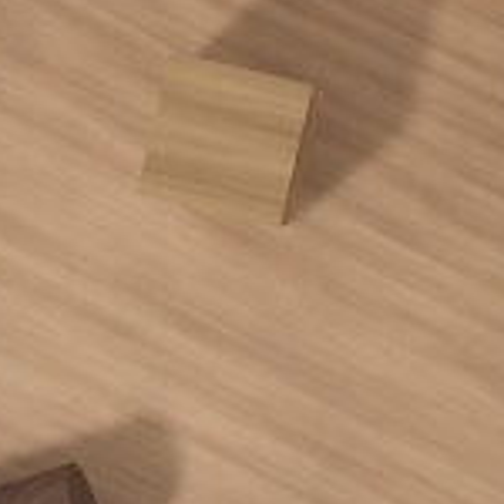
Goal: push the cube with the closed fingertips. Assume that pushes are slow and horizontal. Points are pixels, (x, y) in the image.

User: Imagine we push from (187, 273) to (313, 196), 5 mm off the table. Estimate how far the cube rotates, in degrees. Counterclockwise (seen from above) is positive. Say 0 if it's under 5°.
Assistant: 34
